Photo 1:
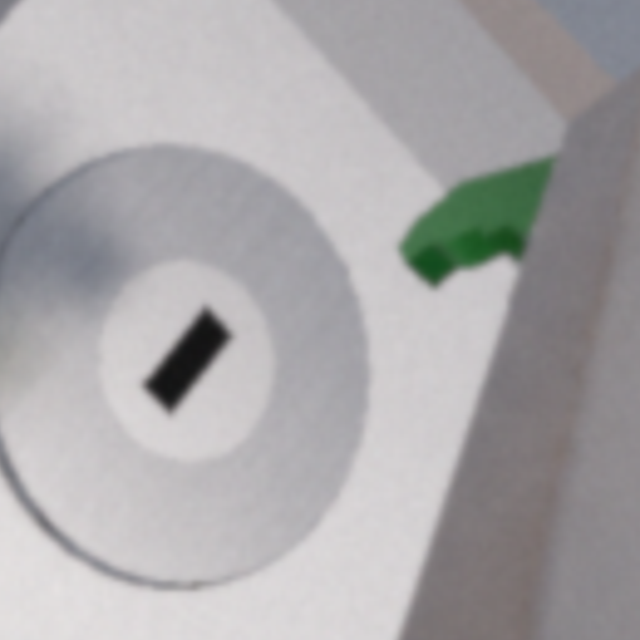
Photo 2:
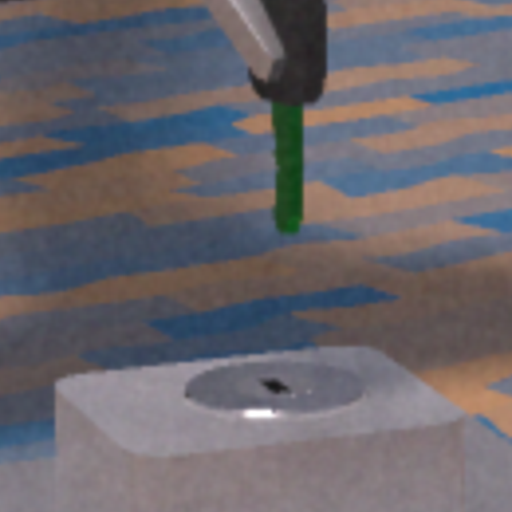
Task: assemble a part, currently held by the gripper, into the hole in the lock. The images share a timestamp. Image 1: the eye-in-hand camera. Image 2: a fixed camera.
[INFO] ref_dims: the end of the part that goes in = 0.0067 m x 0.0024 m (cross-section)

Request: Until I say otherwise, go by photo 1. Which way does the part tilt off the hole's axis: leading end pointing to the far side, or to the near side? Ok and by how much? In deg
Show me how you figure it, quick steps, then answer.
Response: Leading end at (420, 245)
10 mm back along its center line: (505, 224)
If it were straight, that would be at (520, 215)
The difference has a component of 16.5 px to the near side
At about 14.42 px/mm, that's 16.5 / 14.42 = 1.1 mm
Its rear end leans asin(1.1 / 10) = 6° that way, so its leading end points to the far side
Answer: 6° to the far side
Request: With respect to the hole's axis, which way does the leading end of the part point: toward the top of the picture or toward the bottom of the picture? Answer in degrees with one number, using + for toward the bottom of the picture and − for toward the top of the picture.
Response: -1
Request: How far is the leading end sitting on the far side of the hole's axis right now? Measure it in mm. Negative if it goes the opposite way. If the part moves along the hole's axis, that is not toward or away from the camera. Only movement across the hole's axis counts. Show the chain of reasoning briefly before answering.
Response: Photo 1: leading end at (420, 245), hole at (188, 360)
Photo 2: leading end at (287, 233), hole at (275, 386)
Let g be the gap along the axis, d the offset away from photo 1's camera, and s the offset downward in photo 1
s ≈ -2.8 mm
In photo 1 it looks 14.4 mm out along the axis: 0.5 g + 0.87 d + 0.01 s = 14.4
In photo 2 it looks 23.1 mm out along the axis: 0.96 g - 0.28 d + 0.06 s = 23.1
Solving: g = 24.9 mm, d = 2.3 mm
Answer: 2.3
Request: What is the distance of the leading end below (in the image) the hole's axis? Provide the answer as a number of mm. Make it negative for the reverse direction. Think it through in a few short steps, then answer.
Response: Leading end at (420, 245), hole at (188, 360)
Gap along the axis ≈ 25.0 mm
Pushed straight in, it lands at (206, 310)
Its miss has a component of 43.1 px toward the top of the picture
Scale that way ≈ 15.61 px/mm
Offset = 43.1 / 15.61 = 2.8 mm
Answer: -2.8
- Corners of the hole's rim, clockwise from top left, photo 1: (205, 303), (235, 335), (170, 418), (138, 385)
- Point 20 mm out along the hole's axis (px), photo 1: (355, 313)
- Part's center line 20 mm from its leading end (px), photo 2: (286, 101)
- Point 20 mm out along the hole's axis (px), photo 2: (273, 260)
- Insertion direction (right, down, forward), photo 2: [0.02, 0.97, 0.23]
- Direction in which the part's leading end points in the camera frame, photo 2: [0.01, 0.99, 0.12]
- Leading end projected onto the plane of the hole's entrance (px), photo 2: (289, 391)
